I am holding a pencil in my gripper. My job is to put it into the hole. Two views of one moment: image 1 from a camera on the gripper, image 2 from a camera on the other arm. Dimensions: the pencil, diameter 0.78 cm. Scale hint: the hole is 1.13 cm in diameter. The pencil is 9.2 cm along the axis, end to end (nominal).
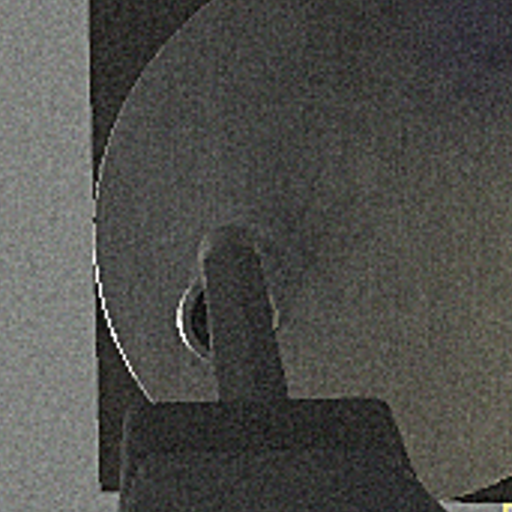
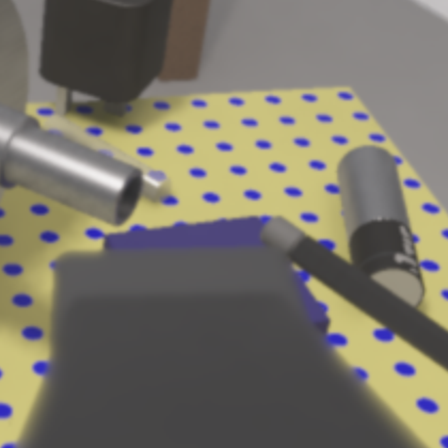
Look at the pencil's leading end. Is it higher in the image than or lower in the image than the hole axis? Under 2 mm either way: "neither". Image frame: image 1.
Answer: Higher
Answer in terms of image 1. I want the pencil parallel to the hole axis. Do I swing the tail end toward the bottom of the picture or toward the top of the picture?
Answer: Up
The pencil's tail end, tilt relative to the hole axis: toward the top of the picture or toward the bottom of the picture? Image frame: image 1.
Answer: Down
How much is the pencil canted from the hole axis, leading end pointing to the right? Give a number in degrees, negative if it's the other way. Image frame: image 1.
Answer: -8
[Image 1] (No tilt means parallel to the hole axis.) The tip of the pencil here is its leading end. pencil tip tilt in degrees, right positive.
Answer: -8
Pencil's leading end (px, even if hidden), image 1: [228, 251]
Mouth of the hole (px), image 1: [227, 318]
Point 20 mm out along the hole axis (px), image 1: [214, 343]
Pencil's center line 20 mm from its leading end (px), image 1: [236, 302]
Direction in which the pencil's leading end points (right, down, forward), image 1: [0.03, -0.41, 0.91]
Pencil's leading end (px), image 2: [268, 226]
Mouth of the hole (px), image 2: [129, 198]
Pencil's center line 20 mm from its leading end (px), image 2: [337, 274]
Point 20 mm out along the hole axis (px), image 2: [205, 229]
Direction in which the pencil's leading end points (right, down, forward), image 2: [-0.72, -0.56, 0.42]
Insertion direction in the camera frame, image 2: [-0.84, -0.38, 0.39]
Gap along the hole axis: 30.1 mm
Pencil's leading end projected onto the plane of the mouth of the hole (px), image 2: [156, 181]
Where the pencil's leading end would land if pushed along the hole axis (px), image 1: [245, 226]
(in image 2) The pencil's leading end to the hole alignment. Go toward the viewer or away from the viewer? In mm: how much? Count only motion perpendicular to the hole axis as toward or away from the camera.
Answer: 12.9 mm toward
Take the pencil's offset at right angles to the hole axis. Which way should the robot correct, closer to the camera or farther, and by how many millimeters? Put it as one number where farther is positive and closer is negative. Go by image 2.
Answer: -12.9 mm
